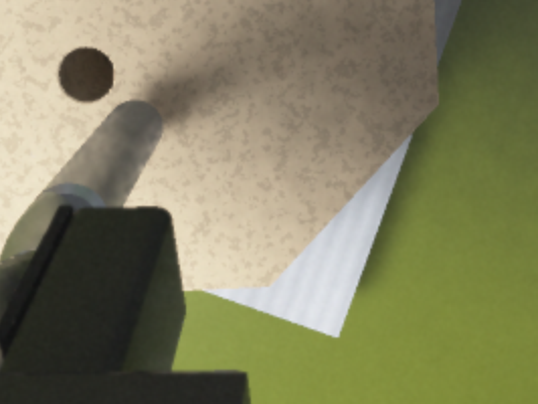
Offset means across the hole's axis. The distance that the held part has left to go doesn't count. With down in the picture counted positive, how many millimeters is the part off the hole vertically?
8 mm
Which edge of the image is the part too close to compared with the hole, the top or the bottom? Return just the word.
bottom
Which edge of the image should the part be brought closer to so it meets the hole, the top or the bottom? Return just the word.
top
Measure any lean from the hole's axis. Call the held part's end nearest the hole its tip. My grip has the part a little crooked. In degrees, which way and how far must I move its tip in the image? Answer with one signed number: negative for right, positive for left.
-6°
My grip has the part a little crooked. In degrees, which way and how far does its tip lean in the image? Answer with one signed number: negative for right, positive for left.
6°
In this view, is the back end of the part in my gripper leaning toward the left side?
No
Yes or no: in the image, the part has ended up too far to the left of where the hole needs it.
No
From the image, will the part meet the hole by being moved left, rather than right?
Yes
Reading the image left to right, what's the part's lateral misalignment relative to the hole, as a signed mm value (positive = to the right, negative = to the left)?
+11 mm
